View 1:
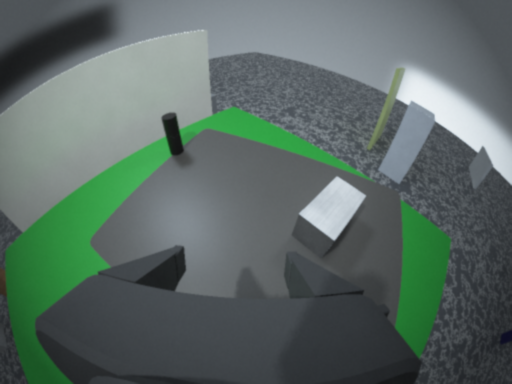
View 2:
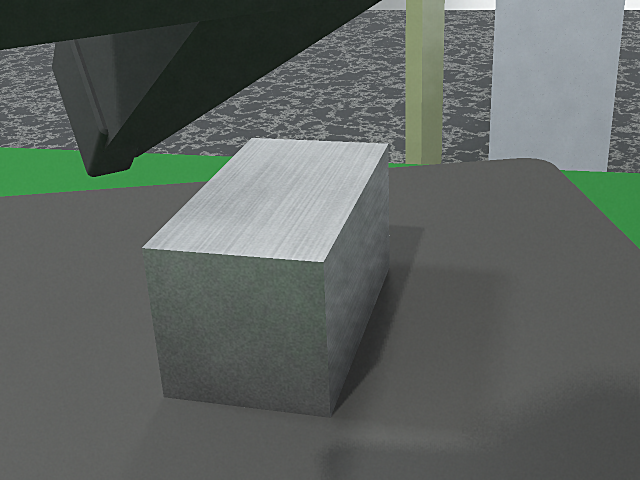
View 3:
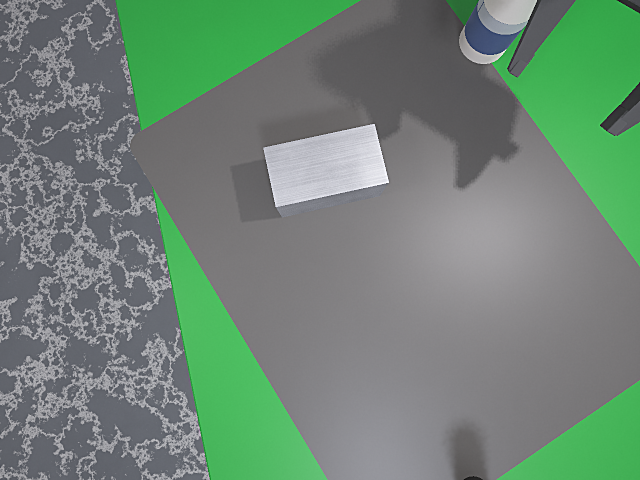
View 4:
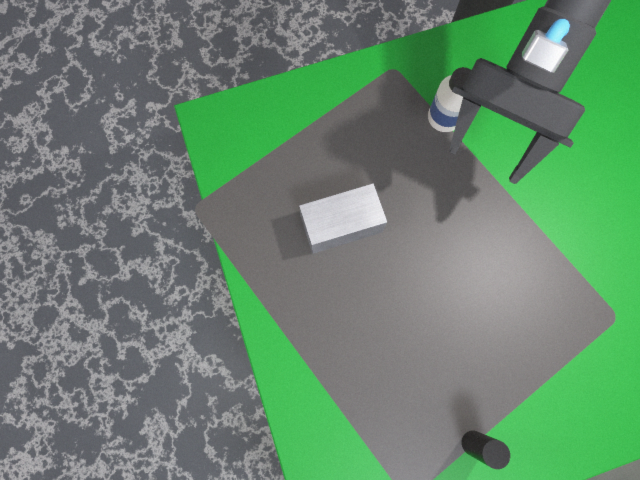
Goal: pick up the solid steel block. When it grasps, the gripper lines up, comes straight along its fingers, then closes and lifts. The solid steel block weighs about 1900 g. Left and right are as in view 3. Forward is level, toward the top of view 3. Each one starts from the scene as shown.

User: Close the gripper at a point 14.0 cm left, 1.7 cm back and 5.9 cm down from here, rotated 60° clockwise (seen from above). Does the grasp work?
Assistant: No.

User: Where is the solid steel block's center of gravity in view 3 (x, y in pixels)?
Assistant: [325, 173]

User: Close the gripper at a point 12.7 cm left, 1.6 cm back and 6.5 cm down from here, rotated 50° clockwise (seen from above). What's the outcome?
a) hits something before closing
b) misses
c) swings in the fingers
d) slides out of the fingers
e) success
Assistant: d

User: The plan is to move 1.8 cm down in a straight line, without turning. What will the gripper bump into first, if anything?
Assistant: Nothing
